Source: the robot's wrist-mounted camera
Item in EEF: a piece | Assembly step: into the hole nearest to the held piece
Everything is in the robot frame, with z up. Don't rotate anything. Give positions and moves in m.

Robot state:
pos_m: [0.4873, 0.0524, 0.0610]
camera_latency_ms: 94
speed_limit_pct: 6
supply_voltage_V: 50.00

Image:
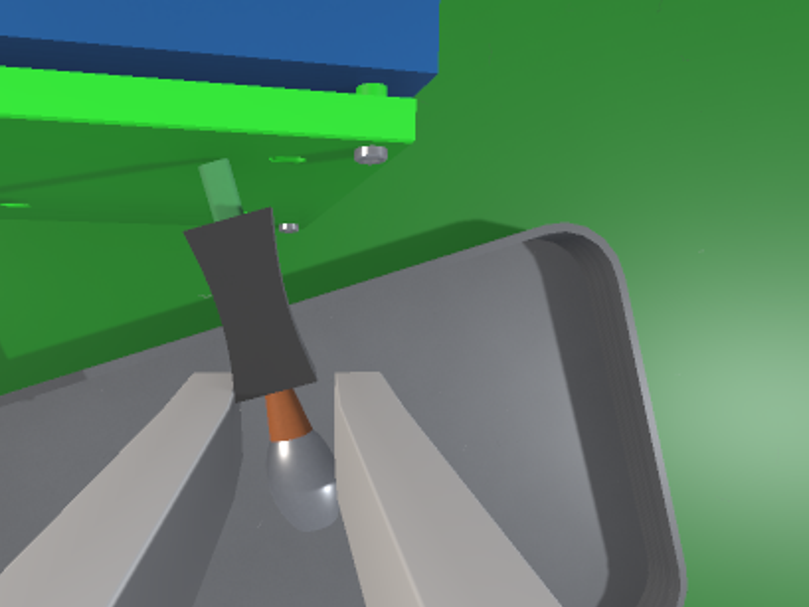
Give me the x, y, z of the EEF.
[0.4873, 0.0524, 0.0610]
